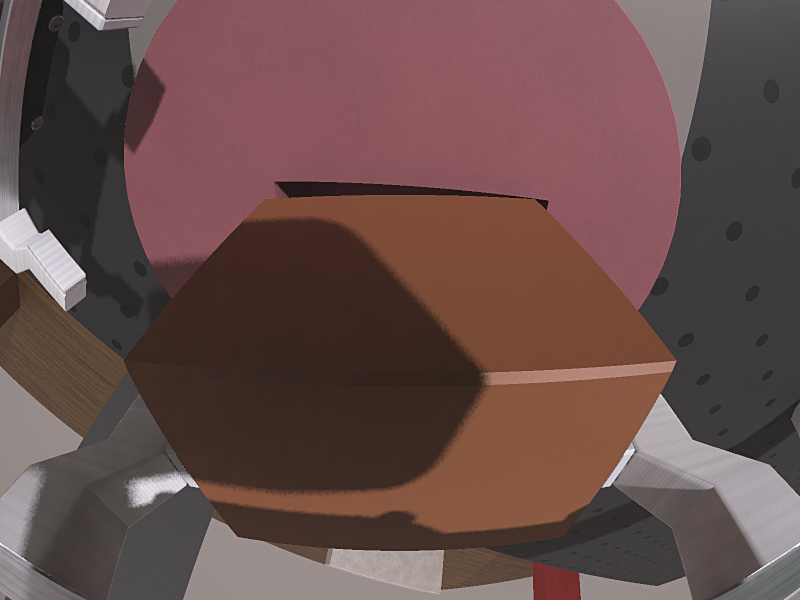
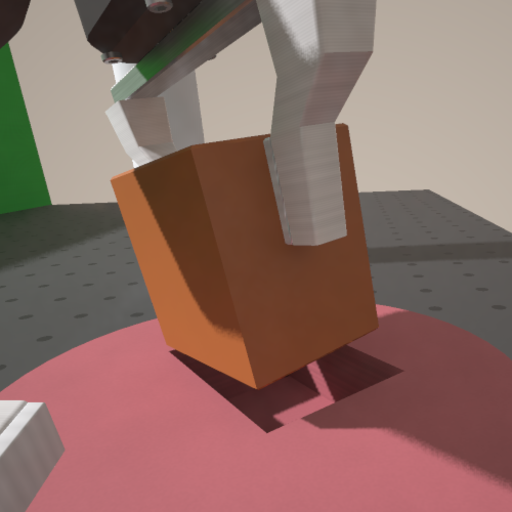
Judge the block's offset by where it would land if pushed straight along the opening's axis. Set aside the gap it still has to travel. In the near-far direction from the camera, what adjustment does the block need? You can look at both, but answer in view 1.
Move it farther from the camera.
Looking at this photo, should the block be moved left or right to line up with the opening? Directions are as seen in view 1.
It should be moved right.
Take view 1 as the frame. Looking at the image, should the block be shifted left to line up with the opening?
No
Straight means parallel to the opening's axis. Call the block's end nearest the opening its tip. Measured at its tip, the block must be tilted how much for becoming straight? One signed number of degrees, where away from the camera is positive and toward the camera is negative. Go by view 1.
-6°
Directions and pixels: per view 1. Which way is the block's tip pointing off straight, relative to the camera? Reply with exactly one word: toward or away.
away
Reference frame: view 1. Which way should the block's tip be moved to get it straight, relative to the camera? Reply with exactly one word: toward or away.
toward
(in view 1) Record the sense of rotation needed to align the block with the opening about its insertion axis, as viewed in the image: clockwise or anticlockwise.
clockwise
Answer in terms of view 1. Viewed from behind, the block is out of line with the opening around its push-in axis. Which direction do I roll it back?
Clockwise
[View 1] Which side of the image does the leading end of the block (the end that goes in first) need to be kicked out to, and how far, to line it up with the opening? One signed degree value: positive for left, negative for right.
-6°
